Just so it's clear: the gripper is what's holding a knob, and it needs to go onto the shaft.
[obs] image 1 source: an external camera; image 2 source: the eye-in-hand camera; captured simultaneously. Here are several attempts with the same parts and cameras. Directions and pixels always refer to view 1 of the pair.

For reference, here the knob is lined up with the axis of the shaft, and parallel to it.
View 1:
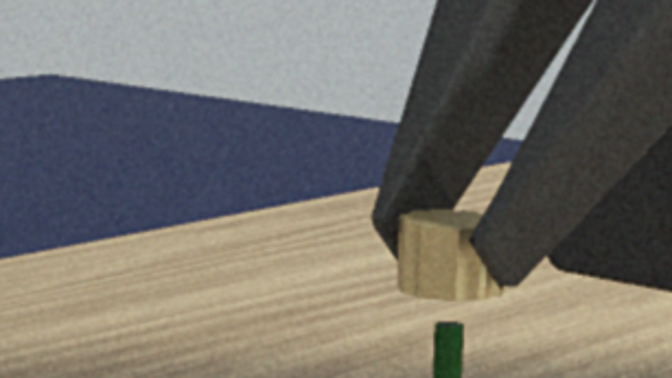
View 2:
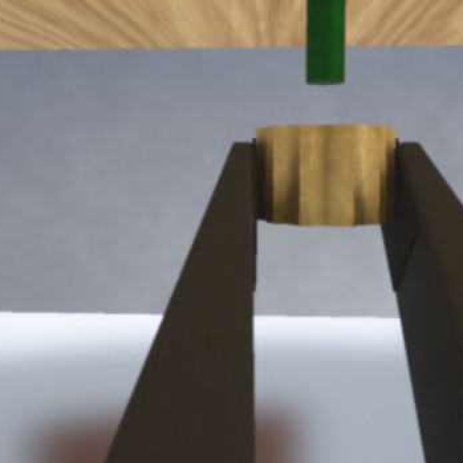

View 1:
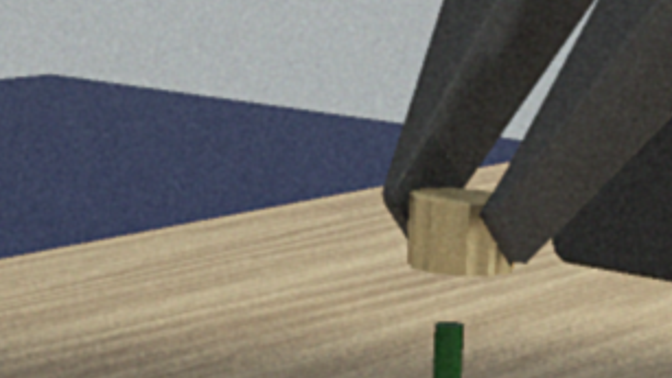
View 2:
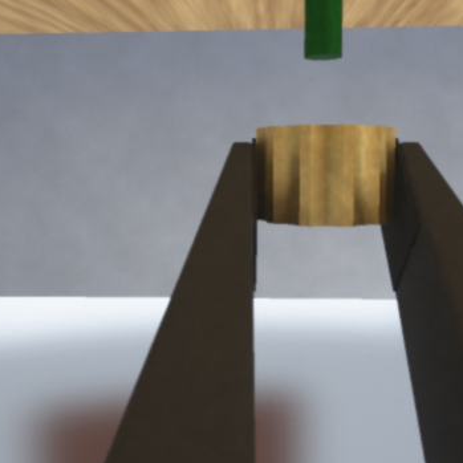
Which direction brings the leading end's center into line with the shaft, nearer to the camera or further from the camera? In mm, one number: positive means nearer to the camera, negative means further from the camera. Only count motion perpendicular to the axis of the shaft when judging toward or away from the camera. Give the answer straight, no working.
+2.4
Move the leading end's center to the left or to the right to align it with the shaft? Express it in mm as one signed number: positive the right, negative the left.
-1.7
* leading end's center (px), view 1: (460,266)
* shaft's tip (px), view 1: (449,324)
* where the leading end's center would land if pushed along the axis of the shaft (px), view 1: (458,321)
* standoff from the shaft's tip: 11.5 mm

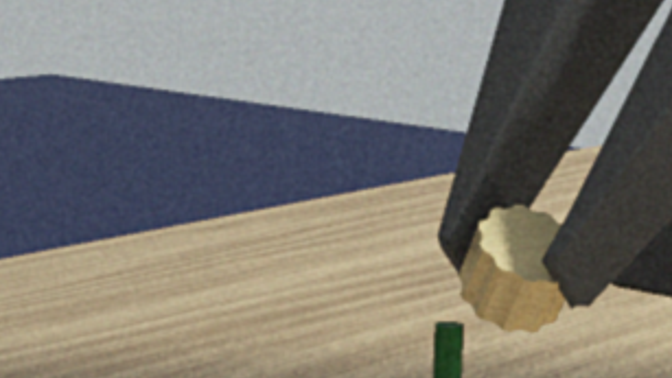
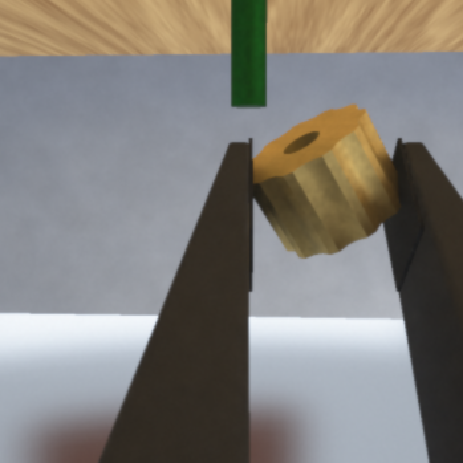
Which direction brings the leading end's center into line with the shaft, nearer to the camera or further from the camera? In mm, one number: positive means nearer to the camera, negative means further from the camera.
+2.3
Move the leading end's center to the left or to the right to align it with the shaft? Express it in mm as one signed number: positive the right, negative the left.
-11.9
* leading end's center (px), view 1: (509,293)
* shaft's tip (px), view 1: (449,324)
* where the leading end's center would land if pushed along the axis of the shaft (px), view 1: (508,324)
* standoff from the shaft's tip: 6.4 mm

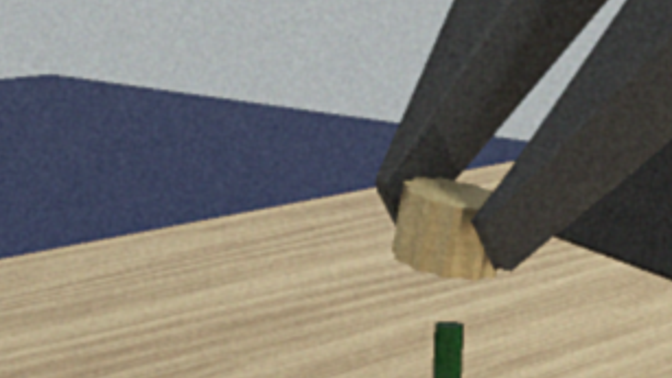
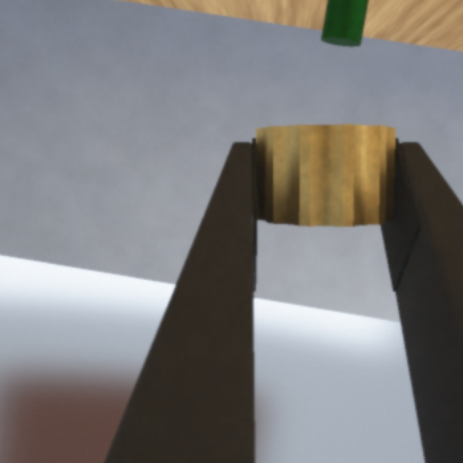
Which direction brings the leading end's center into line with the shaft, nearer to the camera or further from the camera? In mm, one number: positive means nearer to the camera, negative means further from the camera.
-2.0
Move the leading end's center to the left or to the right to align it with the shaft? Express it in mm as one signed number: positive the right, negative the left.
+1.4
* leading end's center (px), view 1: (445,262)
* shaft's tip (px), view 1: (449,324)
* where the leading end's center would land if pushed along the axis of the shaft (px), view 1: (442,326)
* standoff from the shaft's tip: 13.1 mm
